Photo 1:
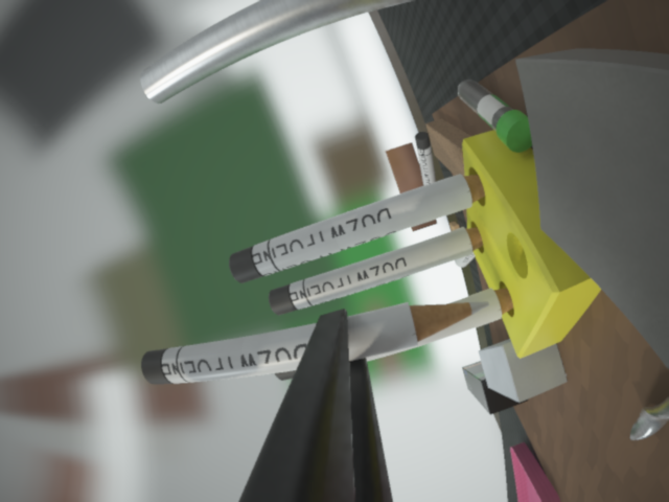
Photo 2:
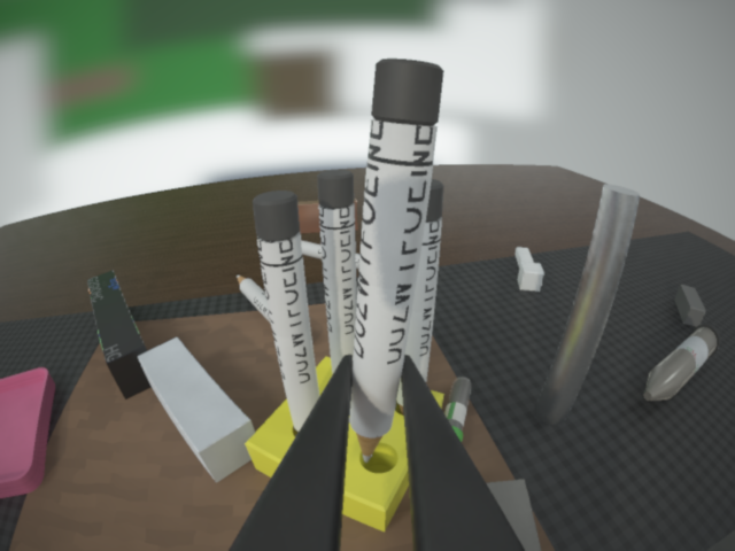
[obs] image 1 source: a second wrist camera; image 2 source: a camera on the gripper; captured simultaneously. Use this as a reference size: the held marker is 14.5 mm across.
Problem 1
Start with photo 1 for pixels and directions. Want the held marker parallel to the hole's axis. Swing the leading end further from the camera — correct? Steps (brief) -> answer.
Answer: If it were straight, the held marker would be seen about 78° from end-on
It's seen about 75° from end-on
Its back end leans 78 - 75 = 3° nearer to the camera, so its leading end points further from the camera
So: No
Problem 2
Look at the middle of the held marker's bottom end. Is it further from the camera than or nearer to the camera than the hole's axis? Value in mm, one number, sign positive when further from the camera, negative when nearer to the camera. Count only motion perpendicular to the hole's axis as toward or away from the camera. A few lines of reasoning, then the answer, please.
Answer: Photo 1: leading end at (488, 303), hole at (516, 255)
Photo 2: leading end at (366, 460), hole at (378, 457)
Let g be the gap along the axis, d the offset away from photo 1's camera, and s the offset downward in photo 1
s ≈ 11.8 mm
In photo 1 it looks 13.8 mm out along the axis: 0.94 g + 0.33 d - 0.02 s = 13.8
In photo 2 it looks -4.8 mm across the axis (right is positive): -0.65 d - 0.76 s = -4.8
Solving: g = 17.2 mm, d = -6.4 mm
So: -6.4
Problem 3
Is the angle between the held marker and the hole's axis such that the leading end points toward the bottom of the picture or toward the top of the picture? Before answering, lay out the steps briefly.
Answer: Leading end at (488, 303)
50 mm back along its center line: (340, 340)
If it were straight, that would be at (344, 348)
The difference has a component of 9.2 px toward the top of the picture
At about 2.98 px/mm, that's 9.2 / 2.98 = 3.1 mm
Its back end leans asin(3.1 / 50) = 4° that way, so its leading end points toward the bottom of the picture
So: Down
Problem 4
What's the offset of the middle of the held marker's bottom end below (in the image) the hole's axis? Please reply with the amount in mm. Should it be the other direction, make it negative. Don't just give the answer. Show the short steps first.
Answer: Leading end at (488, 303), hole at (516, 255)
Gap along the axis ≈ 17.1 mm
Pushed straight in, it lands at (533, 285)
Its miss has a component of 34.2 px toward the bottom of the picture
Scale that way ≈ 2.89 px/mm
Offset = 34.2 / 2.89 = 11.8 mm
So: 11.8
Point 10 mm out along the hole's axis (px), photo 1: (492, 264)
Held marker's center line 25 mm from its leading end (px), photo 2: (370, 422)
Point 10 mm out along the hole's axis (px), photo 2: (378, 445)
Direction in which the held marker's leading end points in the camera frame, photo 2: [-0.08, 0.89, 0.45]
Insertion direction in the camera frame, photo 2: [0.00, 0.89, 0.45]
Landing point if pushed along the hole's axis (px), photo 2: (367, 480)
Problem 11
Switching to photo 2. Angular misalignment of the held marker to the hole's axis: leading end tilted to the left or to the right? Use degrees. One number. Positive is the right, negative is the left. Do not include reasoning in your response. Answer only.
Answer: -5
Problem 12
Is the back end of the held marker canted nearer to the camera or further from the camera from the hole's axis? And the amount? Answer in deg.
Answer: 0 deg
